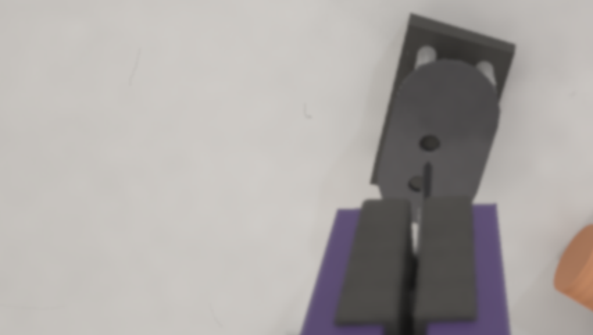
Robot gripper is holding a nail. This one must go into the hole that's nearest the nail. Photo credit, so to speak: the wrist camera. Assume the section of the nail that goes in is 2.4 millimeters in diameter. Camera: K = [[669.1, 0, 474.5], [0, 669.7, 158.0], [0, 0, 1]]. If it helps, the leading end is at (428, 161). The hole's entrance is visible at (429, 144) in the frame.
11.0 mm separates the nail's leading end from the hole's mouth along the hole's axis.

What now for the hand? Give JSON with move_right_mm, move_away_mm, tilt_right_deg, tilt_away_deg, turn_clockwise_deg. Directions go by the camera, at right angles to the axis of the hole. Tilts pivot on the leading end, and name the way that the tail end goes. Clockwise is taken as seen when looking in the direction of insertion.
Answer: {"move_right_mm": -0.1, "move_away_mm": 0.0, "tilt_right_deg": 0, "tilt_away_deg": 0, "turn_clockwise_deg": 0}
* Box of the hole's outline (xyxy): [420, 136, 438, 152]
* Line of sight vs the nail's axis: 25°
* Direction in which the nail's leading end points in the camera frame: [-0.03, -0.41, 0.91]
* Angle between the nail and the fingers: 3°
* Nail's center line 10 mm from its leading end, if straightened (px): (426, 179)
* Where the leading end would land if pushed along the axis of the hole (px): (430, 144)
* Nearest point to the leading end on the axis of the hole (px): (428, 161)
